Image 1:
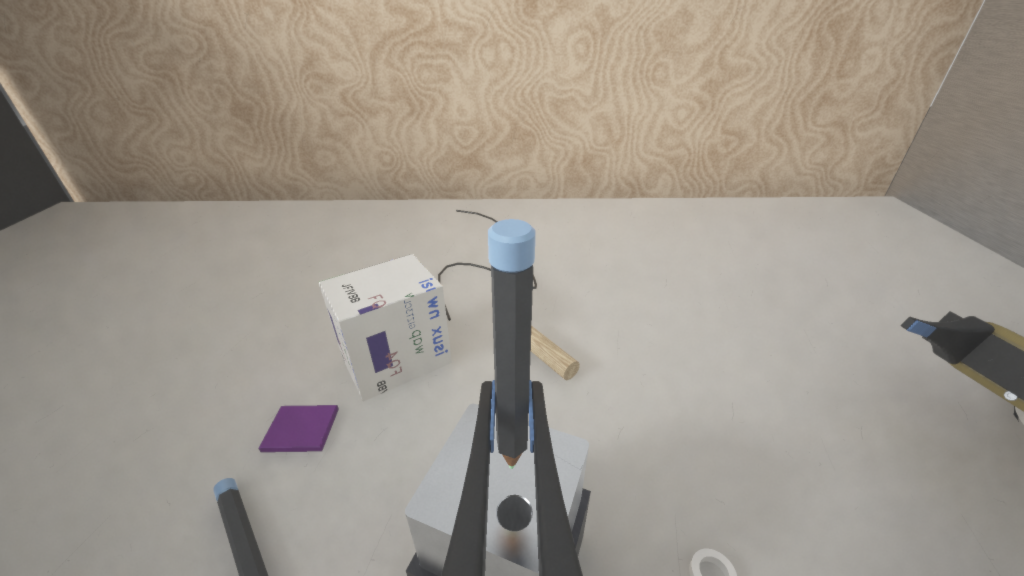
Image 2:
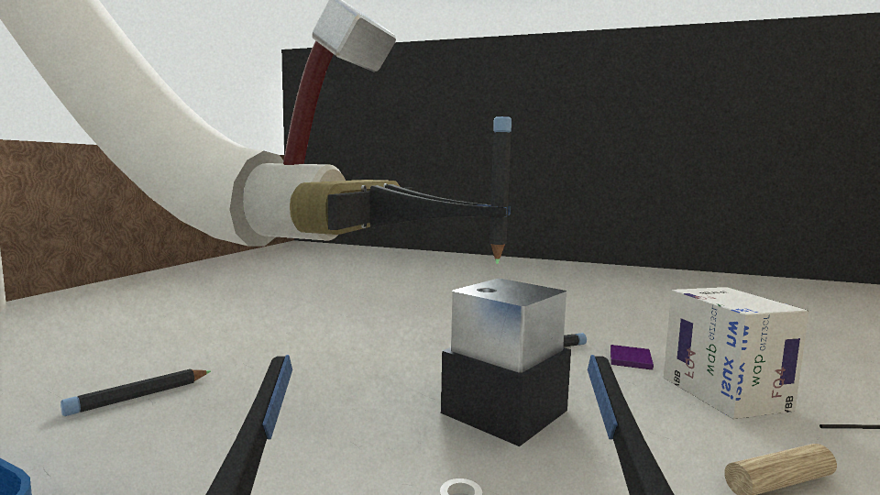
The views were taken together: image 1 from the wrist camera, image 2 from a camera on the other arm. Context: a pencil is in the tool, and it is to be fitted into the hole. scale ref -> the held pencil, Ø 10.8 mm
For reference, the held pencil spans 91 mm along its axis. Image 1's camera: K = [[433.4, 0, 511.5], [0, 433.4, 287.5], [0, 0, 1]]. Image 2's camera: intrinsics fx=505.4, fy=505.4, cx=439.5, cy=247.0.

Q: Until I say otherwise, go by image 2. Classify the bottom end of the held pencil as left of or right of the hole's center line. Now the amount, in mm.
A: 6.1 mm right

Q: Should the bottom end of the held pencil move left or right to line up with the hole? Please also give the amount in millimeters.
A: 6.1 mm left

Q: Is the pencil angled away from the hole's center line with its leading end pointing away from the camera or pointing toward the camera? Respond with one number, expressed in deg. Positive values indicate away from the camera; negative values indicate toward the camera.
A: 0
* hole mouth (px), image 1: (514, 512)
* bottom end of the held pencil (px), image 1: (511, 467)
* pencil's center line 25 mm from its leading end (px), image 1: (511, 420)
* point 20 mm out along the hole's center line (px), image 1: (514, 480)
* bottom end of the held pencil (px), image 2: (497, 263)
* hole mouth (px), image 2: (486, 290)
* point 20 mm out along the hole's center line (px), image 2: (487, 259)
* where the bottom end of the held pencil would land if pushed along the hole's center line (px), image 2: (496, 290)
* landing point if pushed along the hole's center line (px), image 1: (512, 496)
